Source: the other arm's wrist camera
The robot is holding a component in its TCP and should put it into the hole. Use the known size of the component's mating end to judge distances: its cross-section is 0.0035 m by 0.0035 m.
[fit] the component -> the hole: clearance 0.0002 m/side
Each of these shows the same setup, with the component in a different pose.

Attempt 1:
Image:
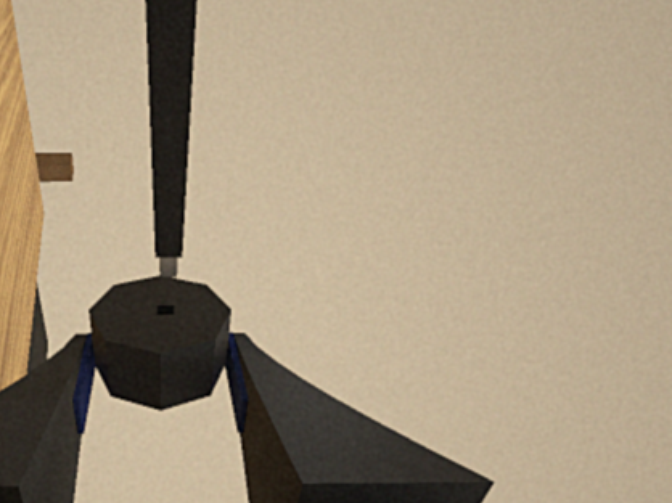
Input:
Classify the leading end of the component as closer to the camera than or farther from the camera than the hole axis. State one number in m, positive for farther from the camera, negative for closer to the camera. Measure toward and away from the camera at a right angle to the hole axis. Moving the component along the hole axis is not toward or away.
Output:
-0.0029
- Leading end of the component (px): (168, 272)
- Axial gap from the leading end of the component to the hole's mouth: 0.0110 m

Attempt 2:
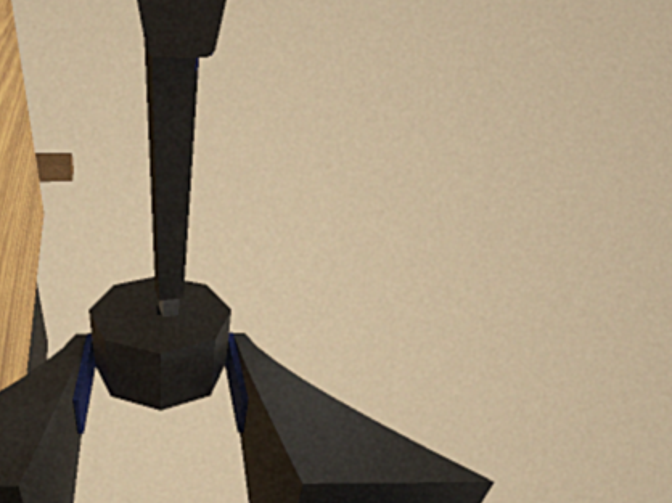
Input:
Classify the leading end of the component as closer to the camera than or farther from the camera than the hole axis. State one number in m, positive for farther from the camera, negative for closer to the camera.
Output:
-0.0012
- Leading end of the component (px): (169, 311)
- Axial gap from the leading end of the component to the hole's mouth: 0.0003 m

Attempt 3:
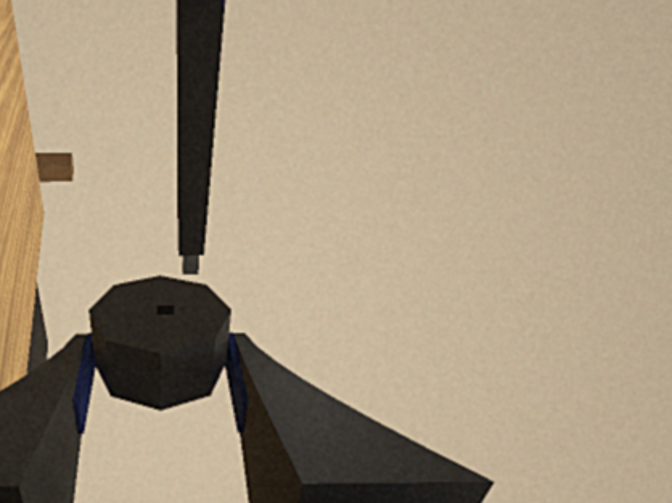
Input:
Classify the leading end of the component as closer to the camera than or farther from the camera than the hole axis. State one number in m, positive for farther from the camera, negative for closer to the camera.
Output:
0.0036
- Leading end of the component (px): (189, 271)
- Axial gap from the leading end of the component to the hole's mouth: 0.0079 m

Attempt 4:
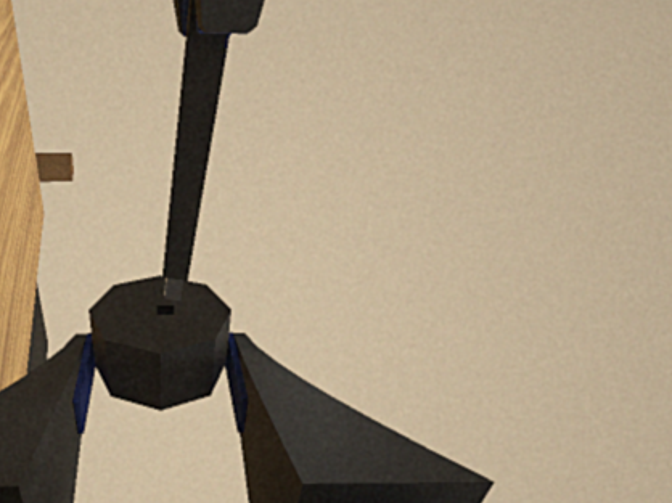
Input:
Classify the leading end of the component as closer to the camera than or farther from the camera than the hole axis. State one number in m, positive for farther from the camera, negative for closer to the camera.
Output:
0.0000
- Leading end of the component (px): (172, 297)
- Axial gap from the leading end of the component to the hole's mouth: 0.0032 m

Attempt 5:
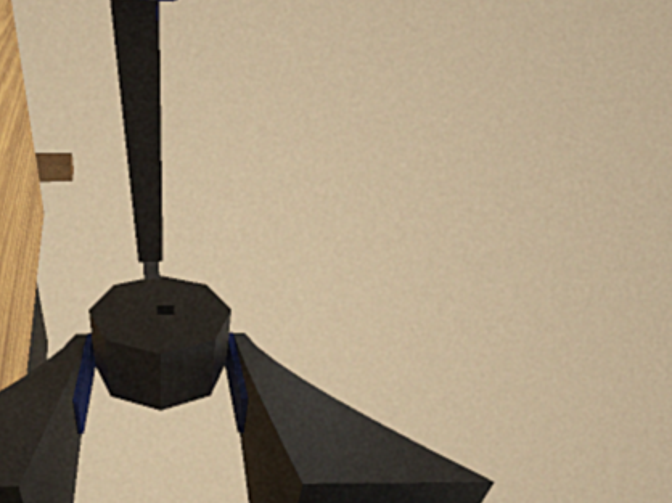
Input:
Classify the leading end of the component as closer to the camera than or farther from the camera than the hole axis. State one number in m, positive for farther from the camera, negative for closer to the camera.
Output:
0.0041
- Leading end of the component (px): (151, 275)
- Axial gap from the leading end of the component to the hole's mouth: 0.0066 m

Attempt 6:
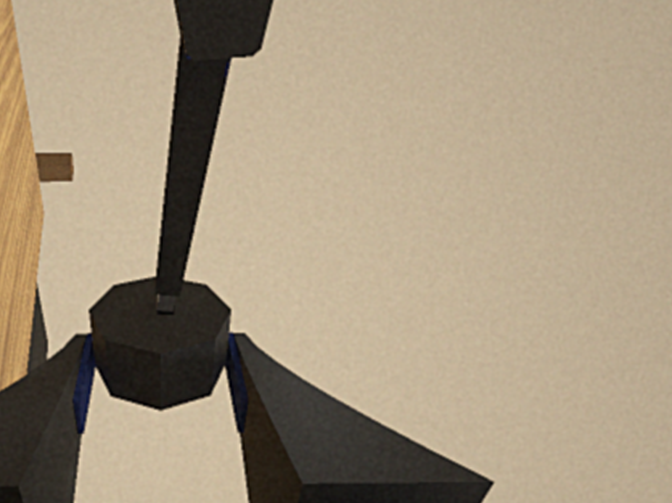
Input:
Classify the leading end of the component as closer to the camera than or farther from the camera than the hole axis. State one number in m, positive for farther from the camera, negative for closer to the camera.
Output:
-0.0012
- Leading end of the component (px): (164, 305)
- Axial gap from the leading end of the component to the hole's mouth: 0.0018 m

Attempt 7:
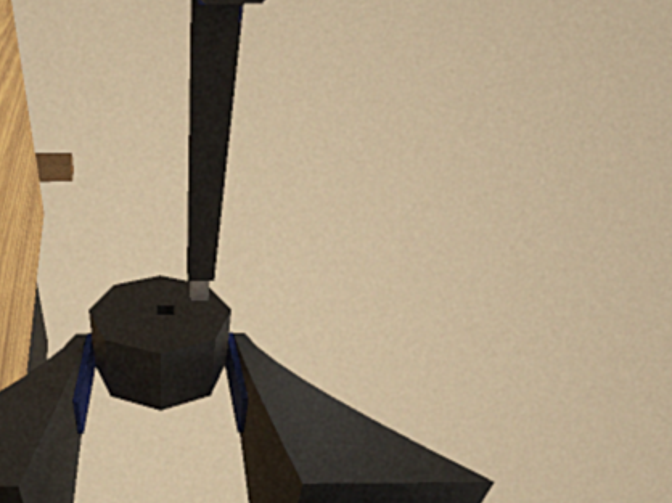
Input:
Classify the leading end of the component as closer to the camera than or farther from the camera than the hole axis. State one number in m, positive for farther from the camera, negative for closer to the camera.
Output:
-0.0043
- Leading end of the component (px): (199, 296)
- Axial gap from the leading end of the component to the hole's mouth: 0.0062 m

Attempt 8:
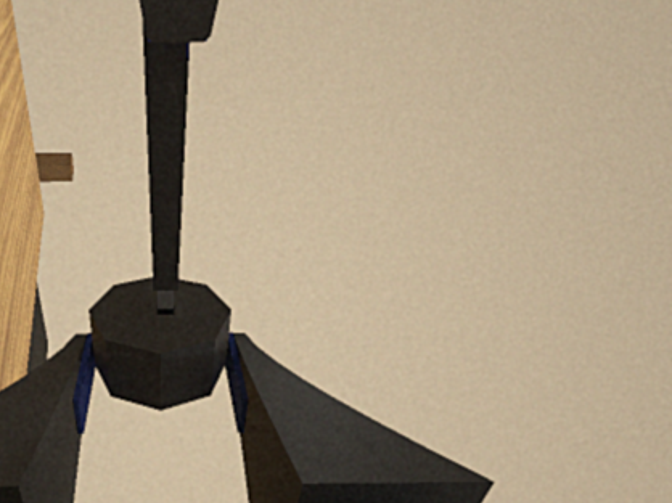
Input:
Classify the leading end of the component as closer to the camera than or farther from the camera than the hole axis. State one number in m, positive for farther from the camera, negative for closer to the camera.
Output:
0.0000
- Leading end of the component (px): (165, 304)
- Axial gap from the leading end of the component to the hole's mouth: 0.0015 m
